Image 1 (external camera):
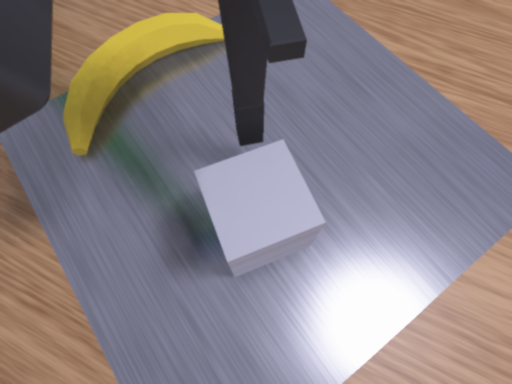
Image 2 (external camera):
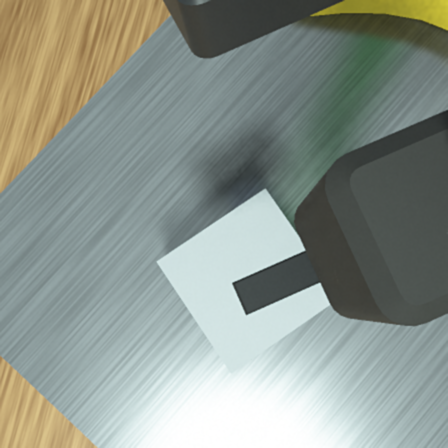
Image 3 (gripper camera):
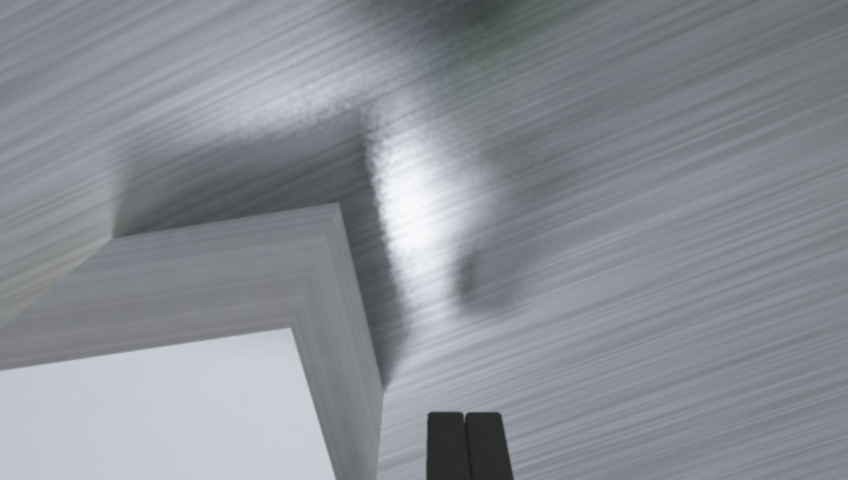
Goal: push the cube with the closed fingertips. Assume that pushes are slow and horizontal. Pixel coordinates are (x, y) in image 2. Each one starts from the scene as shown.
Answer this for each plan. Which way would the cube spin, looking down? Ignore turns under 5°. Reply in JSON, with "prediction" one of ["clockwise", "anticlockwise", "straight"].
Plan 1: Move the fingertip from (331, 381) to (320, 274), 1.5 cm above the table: {"prediction": "anticlockwise"}
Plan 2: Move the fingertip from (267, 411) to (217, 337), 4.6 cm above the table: {"prediction": "clockwise"}
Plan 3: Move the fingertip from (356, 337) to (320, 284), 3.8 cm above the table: {"prediction": "anticlockwise"}
